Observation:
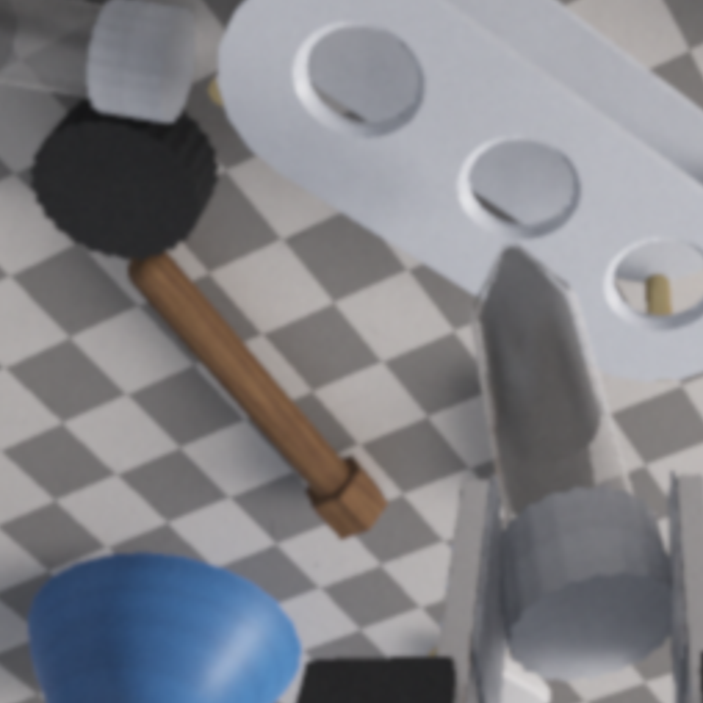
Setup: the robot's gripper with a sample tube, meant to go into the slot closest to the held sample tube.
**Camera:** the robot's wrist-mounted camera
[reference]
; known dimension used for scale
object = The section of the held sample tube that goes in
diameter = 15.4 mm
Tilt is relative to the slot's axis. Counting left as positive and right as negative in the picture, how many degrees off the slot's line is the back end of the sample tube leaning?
-13°
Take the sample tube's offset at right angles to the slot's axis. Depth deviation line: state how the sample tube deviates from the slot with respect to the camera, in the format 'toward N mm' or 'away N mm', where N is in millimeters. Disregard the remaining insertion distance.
away 5 mm
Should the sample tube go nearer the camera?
Yes
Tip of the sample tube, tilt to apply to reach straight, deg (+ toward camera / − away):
-3°
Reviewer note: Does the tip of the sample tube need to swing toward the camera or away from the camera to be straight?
The tip needs to swing 3° away from the camera.
